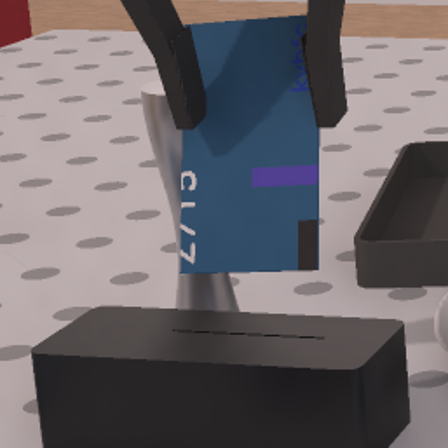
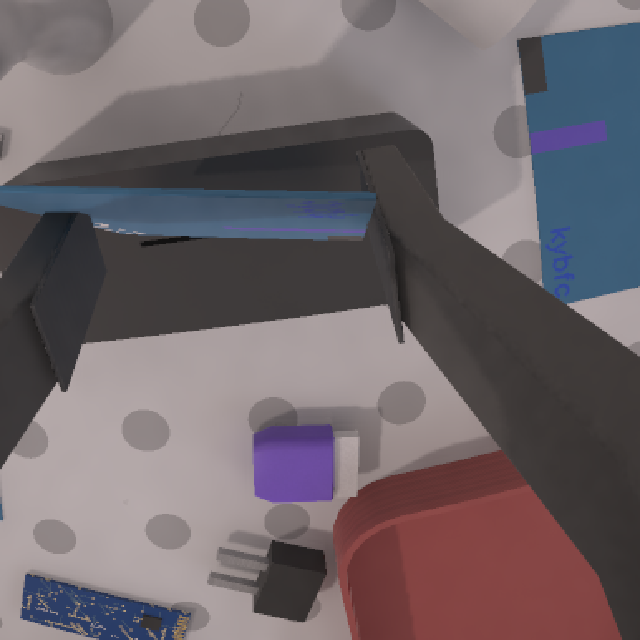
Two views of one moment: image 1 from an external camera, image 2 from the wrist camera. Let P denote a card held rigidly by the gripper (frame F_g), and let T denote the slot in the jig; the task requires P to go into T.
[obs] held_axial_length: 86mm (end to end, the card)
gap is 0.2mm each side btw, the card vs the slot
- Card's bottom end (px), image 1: (248, 272)
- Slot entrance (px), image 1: (248, 334)
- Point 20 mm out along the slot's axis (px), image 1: (243, 278)
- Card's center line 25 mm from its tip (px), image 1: (249, 197)
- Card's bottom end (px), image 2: (241, 235)
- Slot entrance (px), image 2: (246, 230)
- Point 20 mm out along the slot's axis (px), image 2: (245, 253)
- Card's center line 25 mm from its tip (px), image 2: (223, 228)
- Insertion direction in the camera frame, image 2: [-0.02, -0.22, 0.98]
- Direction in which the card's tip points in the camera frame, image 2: [0.09, 0.12, 0.99]
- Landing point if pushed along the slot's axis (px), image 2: (243, 213)
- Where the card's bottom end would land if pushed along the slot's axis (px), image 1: (253, 329)
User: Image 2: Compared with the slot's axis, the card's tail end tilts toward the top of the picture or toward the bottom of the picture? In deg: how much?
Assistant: Up, 19°
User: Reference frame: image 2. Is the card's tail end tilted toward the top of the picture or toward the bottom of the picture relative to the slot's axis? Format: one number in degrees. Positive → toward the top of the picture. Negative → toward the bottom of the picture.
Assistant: 19
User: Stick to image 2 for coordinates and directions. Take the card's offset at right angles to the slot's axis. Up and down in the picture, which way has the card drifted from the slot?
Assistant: Up
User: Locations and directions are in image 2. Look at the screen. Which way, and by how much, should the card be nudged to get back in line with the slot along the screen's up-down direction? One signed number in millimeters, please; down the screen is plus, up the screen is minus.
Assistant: +4 mm
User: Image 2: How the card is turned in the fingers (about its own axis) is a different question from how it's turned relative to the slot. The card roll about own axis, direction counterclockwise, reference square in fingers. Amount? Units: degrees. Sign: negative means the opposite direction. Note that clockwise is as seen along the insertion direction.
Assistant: -11
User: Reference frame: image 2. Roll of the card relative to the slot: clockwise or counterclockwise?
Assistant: Clockwise
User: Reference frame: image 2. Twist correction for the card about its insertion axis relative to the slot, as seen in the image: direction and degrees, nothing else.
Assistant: counterclockwise 9°
